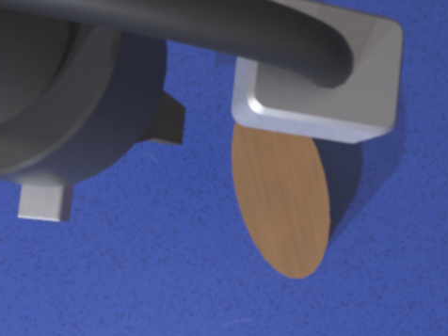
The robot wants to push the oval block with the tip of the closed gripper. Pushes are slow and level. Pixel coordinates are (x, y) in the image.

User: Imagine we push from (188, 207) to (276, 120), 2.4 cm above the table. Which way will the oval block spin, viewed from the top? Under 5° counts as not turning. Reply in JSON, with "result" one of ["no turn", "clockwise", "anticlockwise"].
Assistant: {"result": "clockwise"}
